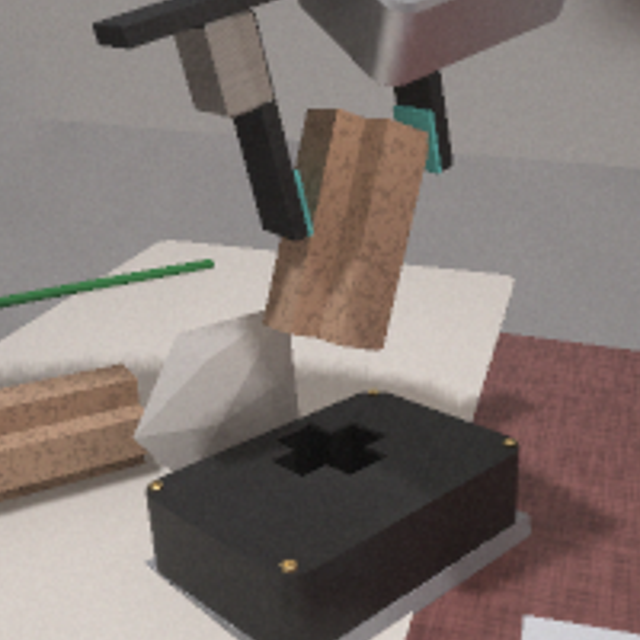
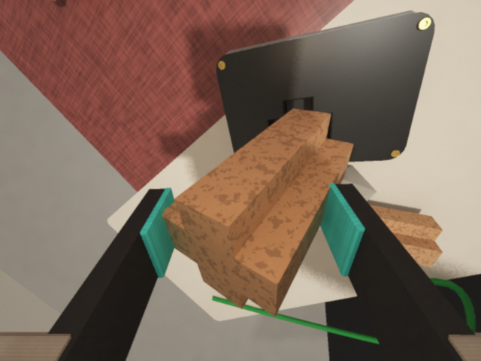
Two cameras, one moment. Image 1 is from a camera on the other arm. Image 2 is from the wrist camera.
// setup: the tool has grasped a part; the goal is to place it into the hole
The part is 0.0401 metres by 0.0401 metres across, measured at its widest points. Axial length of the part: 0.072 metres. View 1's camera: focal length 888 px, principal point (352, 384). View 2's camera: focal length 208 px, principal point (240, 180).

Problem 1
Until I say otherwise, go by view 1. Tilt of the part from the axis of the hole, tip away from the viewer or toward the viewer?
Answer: Toward
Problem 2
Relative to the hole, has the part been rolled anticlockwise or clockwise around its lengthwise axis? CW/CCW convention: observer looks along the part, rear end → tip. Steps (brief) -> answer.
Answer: Across its tip, its midline runs from (275, 329) to (368, 343)
Matched to the hole, that would run from (280, 331) to (363, 341)
So it's rolled about 8° clockwise
Answer: Clockwise
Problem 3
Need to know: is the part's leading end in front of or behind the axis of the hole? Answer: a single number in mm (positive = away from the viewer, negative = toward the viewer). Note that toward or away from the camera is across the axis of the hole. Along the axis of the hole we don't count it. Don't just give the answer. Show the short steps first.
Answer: View 1: tip at (324, 336), hole at (328, 447)
View 2: tip at (306, 150), hole at (298, 130)
Let g be the gap along the axis, d the offset away from view 1's camera, and s the offset to the right in view 1
s ≈ 0.4 mm
In view 1 it looks 37.7 mm out along the axis: 0.89 g + 0.45 d = 37.7
In view 2 it looks 4.1 mm across the axis (right is positive): -0.59 d - 0.81 s = 4.1
Solving: g = 46.2 mm, d = -7.5 mm
Answer: -7.5
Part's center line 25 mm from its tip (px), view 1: (339, 264)
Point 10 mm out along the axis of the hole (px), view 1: (326, 422)
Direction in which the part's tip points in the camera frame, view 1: [-0.22, 0.97, 0.13]
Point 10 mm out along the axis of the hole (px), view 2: (298, 135)
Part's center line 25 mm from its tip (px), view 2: (284, 176)
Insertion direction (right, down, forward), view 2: [0.25, -0.55, 0.80]
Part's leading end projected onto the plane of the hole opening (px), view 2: (305, 121)
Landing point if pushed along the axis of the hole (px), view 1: (329, 456)
